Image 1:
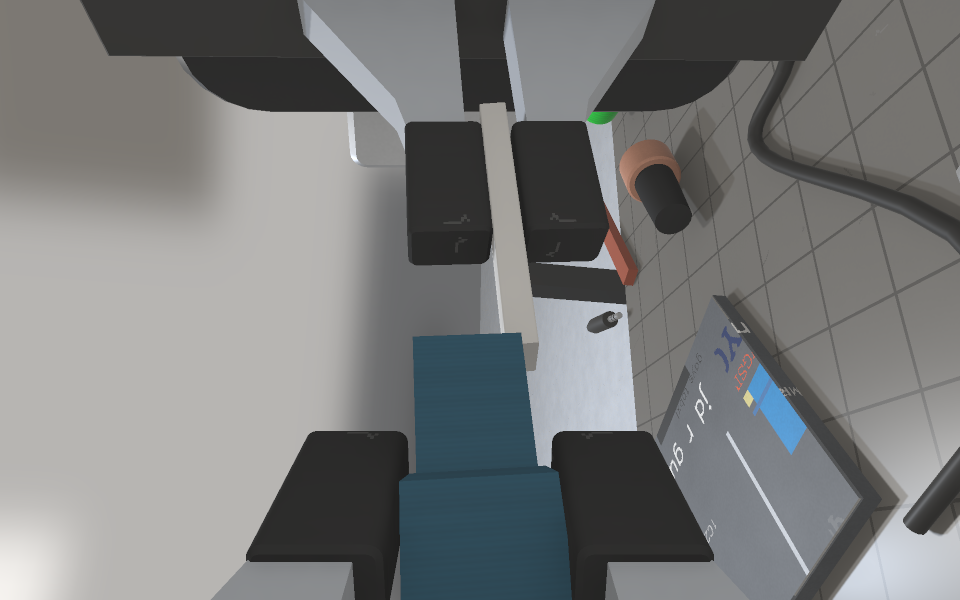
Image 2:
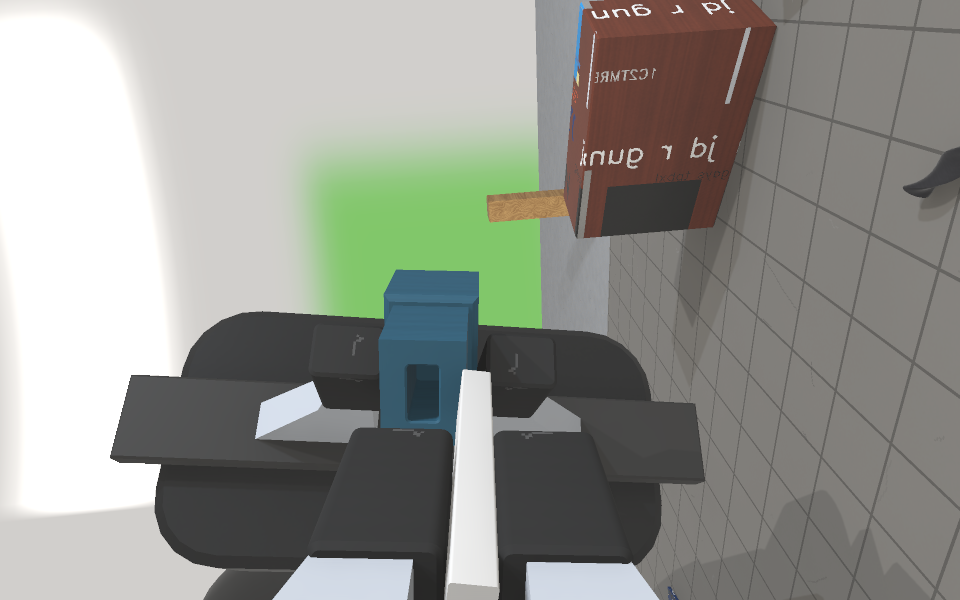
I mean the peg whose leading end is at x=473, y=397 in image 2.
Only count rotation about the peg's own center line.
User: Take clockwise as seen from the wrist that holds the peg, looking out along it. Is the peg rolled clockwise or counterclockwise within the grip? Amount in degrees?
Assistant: clockwise, 5.3 degrees

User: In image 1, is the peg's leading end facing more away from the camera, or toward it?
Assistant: toward
